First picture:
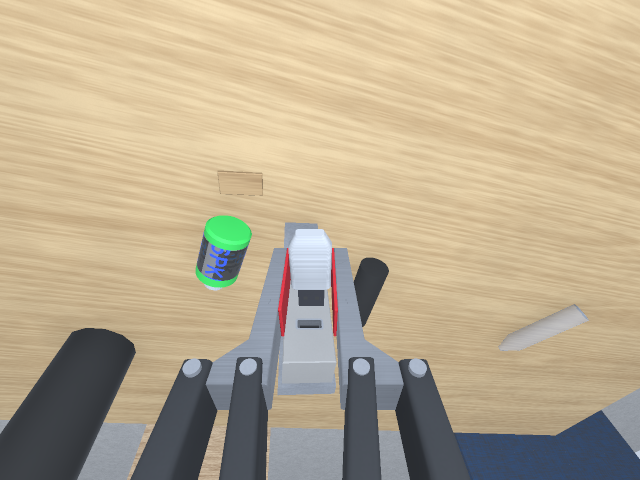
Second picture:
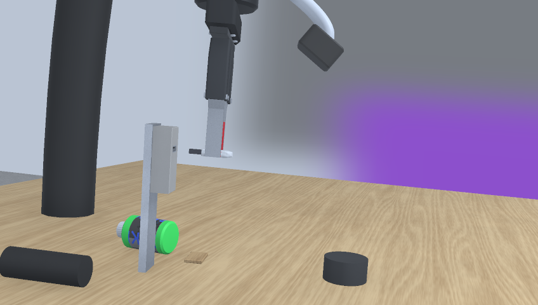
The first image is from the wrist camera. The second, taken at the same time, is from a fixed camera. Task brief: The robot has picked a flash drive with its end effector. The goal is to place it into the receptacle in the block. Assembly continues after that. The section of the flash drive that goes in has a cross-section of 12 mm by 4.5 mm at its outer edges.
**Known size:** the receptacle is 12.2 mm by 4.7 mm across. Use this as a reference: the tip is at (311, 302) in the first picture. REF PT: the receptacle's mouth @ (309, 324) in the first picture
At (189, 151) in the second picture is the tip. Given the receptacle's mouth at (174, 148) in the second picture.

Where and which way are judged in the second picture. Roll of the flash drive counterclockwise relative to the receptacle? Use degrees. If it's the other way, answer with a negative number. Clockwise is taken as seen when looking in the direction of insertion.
-4

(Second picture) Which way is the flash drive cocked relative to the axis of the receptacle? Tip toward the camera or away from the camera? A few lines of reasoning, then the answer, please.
If it were straight, the flash drive would be seen about 77° from end-on
It's seen about 83° from end-on
Its rear end leans 83 - 77 = 6° away from the camera, so its tip points toward the camera
=> Toward

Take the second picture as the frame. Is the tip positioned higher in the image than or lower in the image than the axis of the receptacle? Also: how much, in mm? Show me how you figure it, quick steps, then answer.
Tip at (189, 151), receptacle at (174, 148)
Gap along the axis ≈ 15.0 mm
Pushed straight in, it lands at (174, 149)
Its miss has a component of 1.0 px down in the image
Scale that way ≈ 1.04 px/mm
Offset = 1.0 / 1.04 = 1.0 mm
=> Lower, 1.0 mm

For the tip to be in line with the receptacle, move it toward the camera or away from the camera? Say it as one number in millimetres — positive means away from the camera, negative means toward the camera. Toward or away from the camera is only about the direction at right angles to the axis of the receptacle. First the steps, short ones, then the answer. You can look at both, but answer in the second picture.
The second picture: tip at (189, 151), receptacle at (174, 148)
The first picture: tip at (311, 302), receptacle at (309, 324)
Let g be the gap along the axis, d the offset away from the second picture's camera, and s the offset downward in the second picture
s ≈ 0.9 mm
In the second picture it looks 14.6 mm out along the axis: 0.97 g + 0.25 d = 14.6
In the first picture it looks -0.2 mm across the axis (right is positive): -1.0 d - 0.04 s = -0.2
Solving: g = 15.0 mm, d = 0.2 mm
=> -0.2
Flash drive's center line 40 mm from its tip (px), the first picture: (309, 234)
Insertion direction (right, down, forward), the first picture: [-0.09, 0.80, 0.60]
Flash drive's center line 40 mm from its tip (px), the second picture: (231, 154)
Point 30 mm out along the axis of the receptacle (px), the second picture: (205, 151)
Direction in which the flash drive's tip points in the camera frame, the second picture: [-1.00, -0.08, 0.00]
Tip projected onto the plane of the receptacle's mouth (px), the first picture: (309, 322)
